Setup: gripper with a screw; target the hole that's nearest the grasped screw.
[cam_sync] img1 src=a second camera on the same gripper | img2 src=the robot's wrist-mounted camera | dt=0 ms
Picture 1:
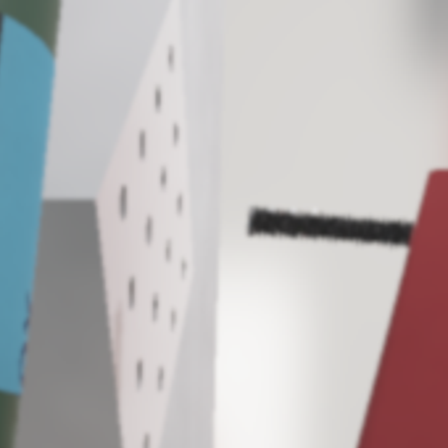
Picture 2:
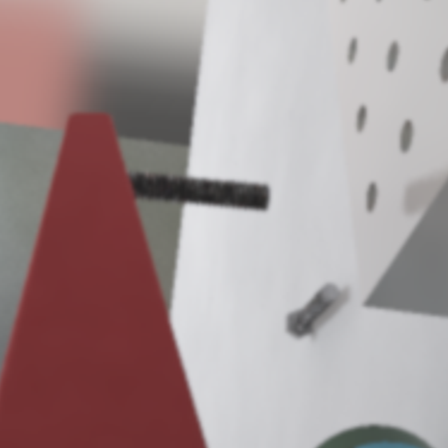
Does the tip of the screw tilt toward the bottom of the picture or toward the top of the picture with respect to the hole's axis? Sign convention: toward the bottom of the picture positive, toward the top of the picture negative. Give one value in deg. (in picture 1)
-4.2

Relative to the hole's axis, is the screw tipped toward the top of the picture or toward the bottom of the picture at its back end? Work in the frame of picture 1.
down

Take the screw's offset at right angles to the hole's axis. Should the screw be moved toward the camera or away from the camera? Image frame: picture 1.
away from the camera

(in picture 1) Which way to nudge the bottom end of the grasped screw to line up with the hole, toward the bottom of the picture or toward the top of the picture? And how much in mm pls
1.9 mm up

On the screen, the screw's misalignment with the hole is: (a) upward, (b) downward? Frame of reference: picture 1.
(b) downward

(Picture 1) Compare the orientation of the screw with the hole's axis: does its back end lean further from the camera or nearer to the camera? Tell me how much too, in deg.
2.2° nearer

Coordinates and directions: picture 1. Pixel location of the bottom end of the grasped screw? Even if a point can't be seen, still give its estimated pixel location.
[248, 220]

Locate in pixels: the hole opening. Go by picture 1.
[123, 202]

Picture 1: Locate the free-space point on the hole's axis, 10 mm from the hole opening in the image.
[211, 204]

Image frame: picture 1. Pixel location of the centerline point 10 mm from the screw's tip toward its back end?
[335, 228]

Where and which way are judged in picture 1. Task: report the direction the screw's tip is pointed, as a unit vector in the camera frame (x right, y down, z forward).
[-0.99, -0.09, -0.10]

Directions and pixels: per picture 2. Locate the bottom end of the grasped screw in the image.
[266, 197]

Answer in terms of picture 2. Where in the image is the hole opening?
[371, 197]

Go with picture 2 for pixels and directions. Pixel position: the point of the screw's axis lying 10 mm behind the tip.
[193, 190]

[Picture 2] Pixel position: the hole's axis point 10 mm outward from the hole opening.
[298, 187]

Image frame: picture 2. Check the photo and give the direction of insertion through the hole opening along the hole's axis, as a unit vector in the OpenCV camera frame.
[0.99, 0.13, 0.00]

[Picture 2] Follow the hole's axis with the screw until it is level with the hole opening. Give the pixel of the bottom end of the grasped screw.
[374, 212]

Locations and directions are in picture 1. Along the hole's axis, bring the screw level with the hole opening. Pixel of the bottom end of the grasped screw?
[119, 218]
